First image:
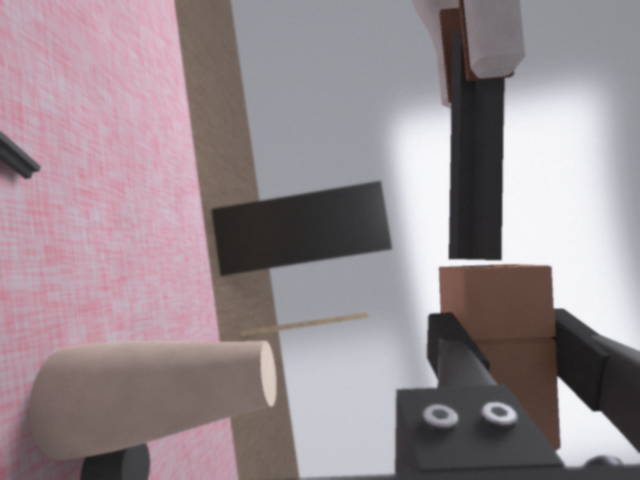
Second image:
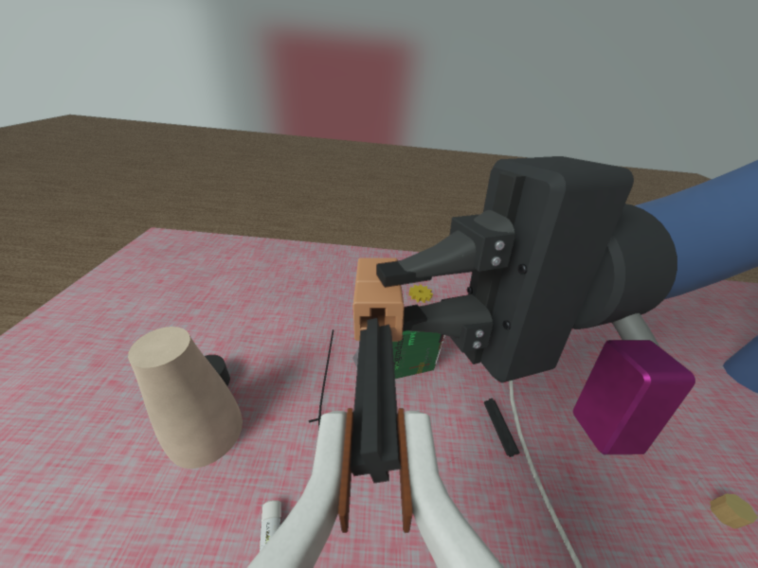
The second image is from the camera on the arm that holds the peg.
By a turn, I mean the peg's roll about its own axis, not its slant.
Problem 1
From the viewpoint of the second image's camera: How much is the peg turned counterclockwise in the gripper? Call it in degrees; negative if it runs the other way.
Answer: 15
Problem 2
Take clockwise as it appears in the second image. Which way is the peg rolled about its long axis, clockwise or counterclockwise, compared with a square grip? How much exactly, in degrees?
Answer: 15° counterclockwise
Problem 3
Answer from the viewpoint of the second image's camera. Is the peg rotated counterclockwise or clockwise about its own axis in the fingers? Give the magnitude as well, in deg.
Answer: 15° counterclockwise
